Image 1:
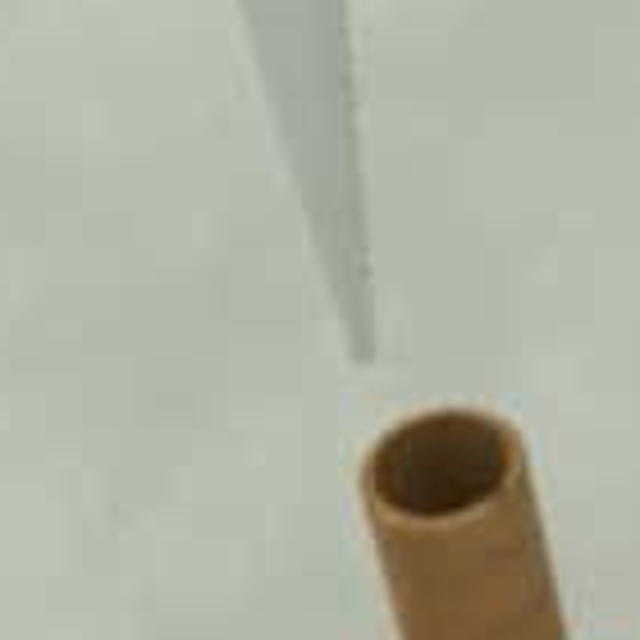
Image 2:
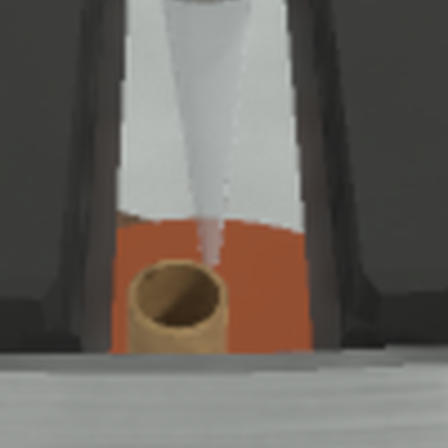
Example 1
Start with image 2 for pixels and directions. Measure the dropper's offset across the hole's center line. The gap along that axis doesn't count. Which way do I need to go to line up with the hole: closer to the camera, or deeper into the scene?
Deeper into the scene.

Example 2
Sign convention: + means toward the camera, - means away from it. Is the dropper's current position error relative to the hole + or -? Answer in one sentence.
The error is +.

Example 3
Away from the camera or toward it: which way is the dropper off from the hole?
toward

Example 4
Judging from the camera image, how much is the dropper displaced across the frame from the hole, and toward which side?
4.0 mm toward the right

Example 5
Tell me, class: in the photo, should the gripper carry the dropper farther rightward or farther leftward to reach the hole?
It should carry it farther leftward.

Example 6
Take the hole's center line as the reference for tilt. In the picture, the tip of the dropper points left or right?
right

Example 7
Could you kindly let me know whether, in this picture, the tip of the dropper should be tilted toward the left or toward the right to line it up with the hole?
The tip should be tilted toward the left.

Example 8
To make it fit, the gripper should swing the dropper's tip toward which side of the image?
Left
